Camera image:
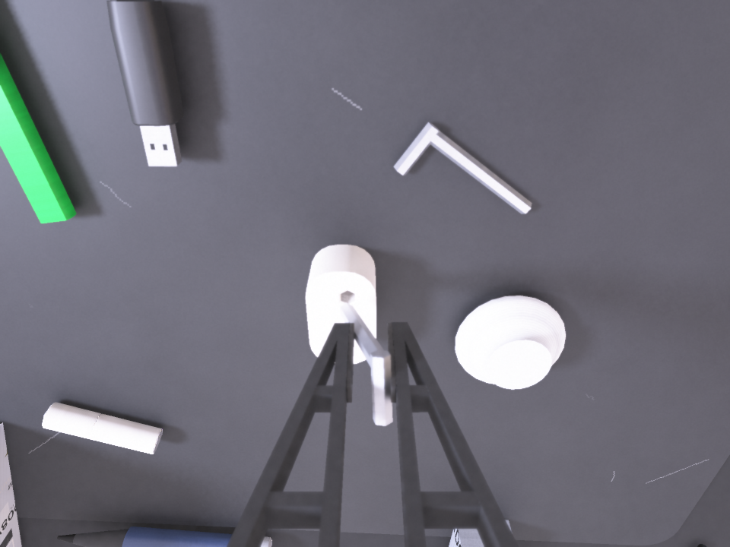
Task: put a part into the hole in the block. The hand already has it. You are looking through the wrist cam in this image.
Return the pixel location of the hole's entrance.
(347, 298)
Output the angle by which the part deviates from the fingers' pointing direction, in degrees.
22
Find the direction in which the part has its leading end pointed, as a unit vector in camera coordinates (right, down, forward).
[-0.23, -0.23, 0.95]
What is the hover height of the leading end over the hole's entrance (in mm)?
7
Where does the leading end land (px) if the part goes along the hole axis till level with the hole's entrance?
(347, 295)
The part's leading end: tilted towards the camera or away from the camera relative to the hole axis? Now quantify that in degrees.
18° away
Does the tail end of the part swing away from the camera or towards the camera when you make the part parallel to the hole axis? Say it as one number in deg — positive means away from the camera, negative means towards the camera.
18
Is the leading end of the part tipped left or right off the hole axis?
Left
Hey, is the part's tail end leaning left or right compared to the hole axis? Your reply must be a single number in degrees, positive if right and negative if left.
12
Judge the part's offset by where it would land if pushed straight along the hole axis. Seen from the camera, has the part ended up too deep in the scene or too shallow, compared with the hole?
Too shallow
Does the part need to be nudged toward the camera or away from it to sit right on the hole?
Away from it
